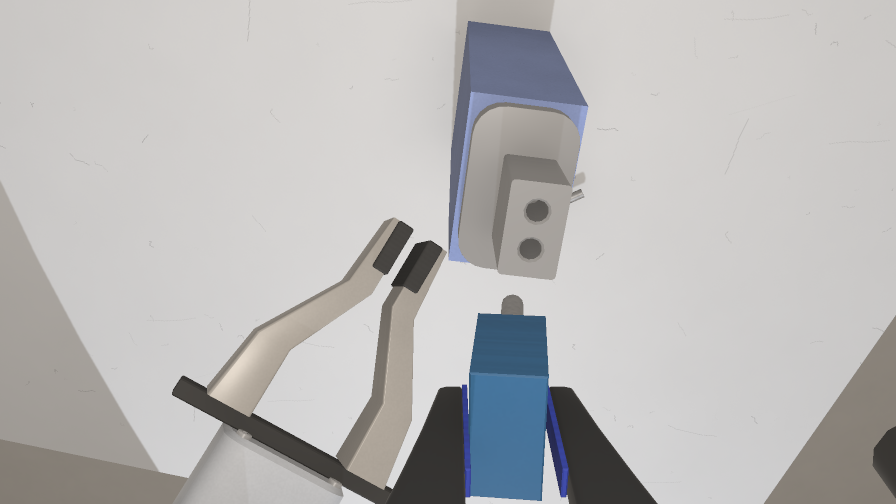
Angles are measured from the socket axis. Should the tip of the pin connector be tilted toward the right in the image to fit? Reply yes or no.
no

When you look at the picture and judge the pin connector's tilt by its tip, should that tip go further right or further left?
The tip should go further left.

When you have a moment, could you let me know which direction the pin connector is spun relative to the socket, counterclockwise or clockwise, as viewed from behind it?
Counterclockwise

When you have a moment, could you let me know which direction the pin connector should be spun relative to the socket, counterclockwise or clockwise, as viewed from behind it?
Clockwise

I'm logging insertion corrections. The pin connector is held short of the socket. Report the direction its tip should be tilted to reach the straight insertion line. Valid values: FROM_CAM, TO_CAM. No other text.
TO_CAM

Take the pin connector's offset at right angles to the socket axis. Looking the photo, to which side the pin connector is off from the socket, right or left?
Left
